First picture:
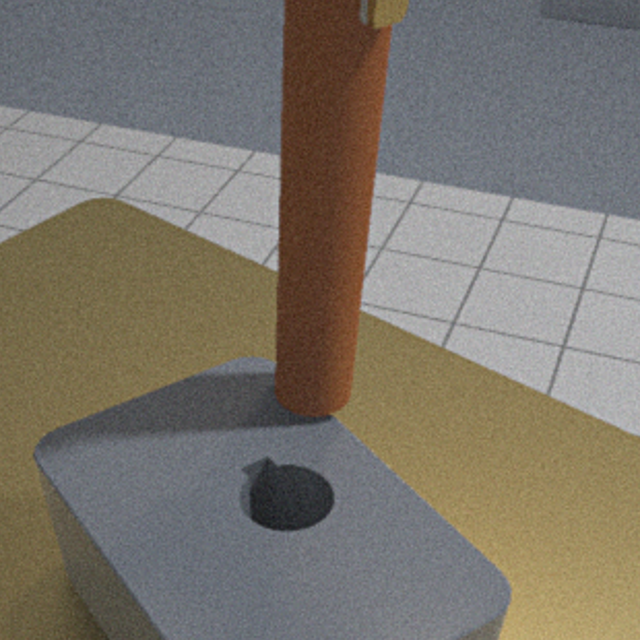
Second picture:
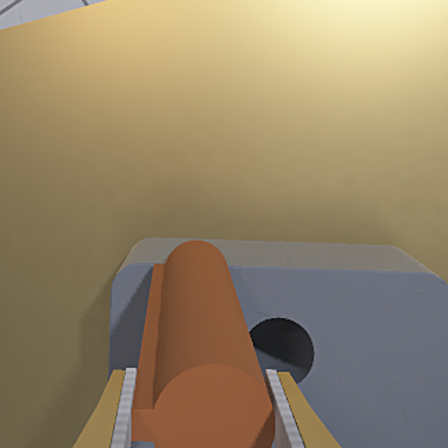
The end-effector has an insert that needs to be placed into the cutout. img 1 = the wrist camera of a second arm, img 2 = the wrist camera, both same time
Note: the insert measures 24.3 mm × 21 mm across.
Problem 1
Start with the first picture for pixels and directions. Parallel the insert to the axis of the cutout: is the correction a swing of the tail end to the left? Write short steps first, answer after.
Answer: Tip at (312, 390)
50 mm back along its center line: (324, 216)
If it were straight, that would be at (318, 211)
The difference has a component of 5.9 px to the right
At about 4.37 px/mm, that's 5.9 / 4.37 = 1.4 mm
Its tail end leans asin(1.4 / 50) = 2° that way, so its tip points to the left
Answer: yes
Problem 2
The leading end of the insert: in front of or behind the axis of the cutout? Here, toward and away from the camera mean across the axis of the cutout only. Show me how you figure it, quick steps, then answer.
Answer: The first picture: tip at (312, 390), cutout at (286, 496)
The second picture: tip at (196, 271), cutout at (278, 353)
Let g be the gap along the axis, d the offset away from the first picture's camera, and s the offset to the right in the first picture
s ≈ 6.2 mm
In the first picture it looks 28.8 mm out along the axis: 0.72 g + 0.69 d - 0.01 s = 28.8
In the second picture it looks -30.6 mm out along the axis: 0.35 g - 0.74 d - 0.58 s = -30.6
Solving: g = 3.5 mm, d = 38.2 mm
Answer: behind
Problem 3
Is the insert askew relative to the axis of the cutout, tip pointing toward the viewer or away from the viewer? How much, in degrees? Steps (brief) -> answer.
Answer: Tip at (312, 390)
50 mm back along its center line: (324, 216)
If it were straight, that would be at (318, 211)
The difference has a component of 4.7 px toward the viewer
At about 2.19 px/mm, that's 4.7 / 2.19 = 2.1 mm
Its tail end leans asin(2.1 / 50) = 2° that way, so its tip points away from the viewer
Answer: 2° away
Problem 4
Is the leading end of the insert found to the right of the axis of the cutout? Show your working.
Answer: Tip at (312, 390), cutout at (286, 496)
Gap along the axis ≈ 3.3 mm
Pushed straight in, it lands at (312, 400)
Its miss has a component of 23.5 px to the right
Scale that way ≈ 3.8 px/mm
Offset = 23.5 / 3.8 = 6.2 mm
Answer: yes
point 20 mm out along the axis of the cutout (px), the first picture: (287, 434)
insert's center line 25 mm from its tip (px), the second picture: (198, 292)
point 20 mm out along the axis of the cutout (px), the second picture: (284, 377)
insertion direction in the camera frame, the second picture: [0.03, -0.01, 1.00]
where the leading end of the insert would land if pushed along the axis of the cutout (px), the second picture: (196, 269)
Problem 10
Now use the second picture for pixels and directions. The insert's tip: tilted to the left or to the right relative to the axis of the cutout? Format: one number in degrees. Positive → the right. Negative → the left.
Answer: -3
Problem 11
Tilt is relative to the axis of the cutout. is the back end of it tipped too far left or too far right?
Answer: right
